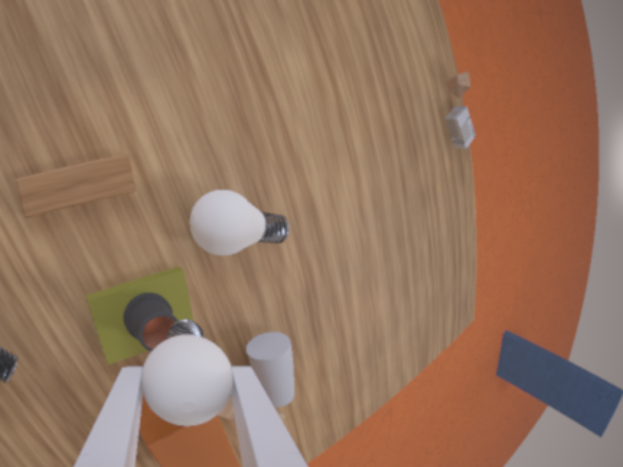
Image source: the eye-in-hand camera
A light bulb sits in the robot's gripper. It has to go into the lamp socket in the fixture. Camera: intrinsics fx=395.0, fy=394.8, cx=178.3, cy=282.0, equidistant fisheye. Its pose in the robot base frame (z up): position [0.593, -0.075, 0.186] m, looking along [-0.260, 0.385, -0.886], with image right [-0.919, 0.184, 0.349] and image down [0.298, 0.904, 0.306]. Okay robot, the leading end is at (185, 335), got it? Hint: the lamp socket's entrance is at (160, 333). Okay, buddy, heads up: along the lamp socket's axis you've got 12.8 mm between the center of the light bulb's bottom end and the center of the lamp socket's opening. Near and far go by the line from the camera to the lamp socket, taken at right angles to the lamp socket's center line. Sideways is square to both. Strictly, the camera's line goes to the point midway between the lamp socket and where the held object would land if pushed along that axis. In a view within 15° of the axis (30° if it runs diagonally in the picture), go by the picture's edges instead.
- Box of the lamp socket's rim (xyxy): [142, 316, 177, 349]
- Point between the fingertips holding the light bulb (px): (186, 375)
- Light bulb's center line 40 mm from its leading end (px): (187, 397)
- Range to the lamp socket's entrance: 16.0 cm
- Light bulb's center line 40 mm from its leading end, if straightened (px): (235, 392)
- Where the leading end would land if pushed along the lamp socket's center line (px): (174, 322)

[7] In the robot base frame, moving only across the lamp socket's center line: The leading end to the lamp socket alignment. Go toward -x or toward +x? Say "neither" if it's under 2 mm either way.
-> +x

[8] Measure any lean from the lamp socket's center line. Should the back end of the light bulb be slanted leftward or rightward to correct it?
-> It should be slanted rightward.

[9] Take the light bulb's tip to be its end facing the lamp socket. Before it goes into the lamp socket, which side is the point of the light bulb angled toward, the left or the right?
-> It's angled toward the right.

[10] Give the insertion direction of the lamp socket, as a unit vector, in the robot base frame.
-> [0.00, 0.00, -1.00]

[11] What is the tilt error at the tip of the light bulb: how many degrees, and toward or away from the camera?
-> 12° away from the camera

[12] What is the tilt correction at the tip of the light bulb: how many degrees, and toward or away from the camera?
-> 12° toward the camera

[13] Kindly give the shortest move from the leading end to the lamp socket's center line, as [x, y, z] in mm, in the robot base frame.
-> [6.6, 2.7, 0.0]

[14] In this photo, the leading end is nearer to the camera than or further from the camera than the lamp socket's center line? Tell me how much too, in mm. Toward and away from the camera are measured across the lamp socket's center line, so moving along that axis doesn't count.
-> 0.0 mm

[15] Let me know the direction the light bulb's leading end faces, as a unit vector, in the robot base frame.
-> [-0.34, 0.07, -0.94]

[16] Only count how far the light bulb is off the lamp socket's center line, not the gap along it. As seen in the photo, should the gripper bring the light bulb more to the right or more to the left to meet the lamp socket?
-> It should bring it more to the left.

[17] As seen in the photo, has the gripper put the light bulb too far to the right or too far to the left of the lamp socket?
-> It has put it too far to the right.
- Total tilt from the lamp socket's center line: 20°
